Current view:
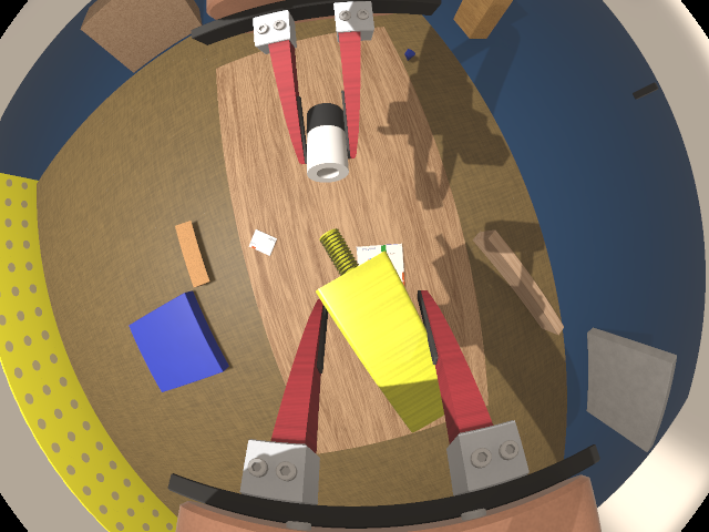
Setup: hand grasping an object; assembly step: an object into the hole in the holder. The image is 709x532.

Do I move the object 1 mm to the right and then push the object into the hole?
Not yet. Tilt the object's back end 25 degrees to the left and 3 degrees away from the viewer, pivoting on its tip. Then make that move, and push it straight in.
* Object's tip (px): [328, 234]
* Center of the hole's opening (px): [327, 173]
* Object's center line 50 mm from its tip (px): [387, 334]
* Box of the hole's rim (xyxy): [316, 167, 339, 178]
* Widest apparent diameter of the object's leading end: 22 px
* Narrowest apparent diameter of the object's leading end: 6 px
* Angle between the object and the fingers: 51 degrees
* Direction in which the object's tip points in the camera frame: [-0.50, -0.86, 0.14]
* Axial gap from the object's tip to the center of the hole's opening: 30 mm
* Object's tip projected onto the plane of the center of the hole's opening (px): [325, 173]
